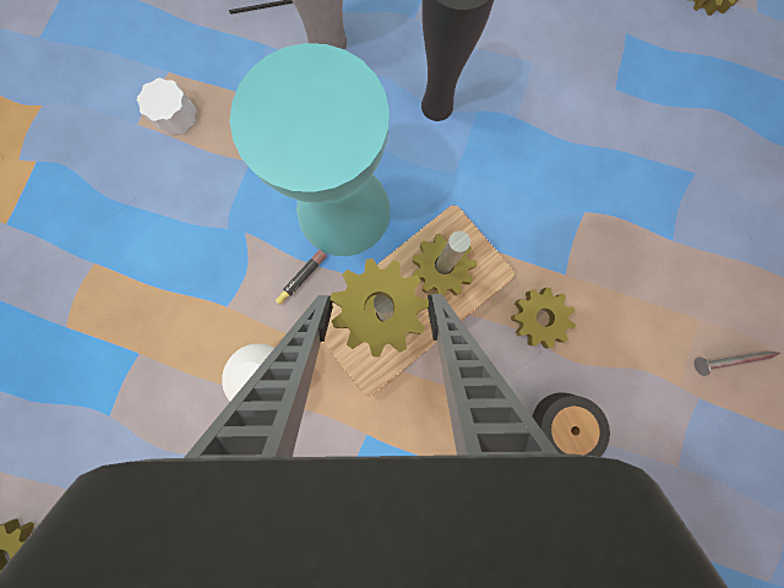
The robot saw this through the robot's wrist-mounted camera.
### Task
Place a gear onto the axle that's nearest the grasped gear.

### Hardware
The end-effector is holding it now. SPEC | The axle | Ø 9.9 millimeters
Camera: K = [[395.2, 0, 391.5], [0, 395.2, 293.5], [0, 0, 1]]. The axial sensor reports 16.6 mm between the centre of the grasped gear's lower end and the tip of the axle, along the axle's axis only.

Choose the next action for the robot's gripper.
Swing the gear's back end 3 degrees left, pivoting on its leading end. Shift the gear 1.7 mm right and 4.2 mm toward the top of the picture. Then push it straight on.
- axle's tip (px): [384, 302]
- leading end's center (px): [379, 308]
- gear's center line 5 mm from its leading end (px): [379, 307]
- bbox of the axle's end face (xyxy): [373, 291, 395, 313]
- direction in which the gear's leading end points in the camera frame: [-0.05, 0.13, 0.99]
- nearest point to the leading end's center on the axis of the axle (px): [383, 298]
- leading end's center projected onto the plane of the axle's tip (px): [380, 312]
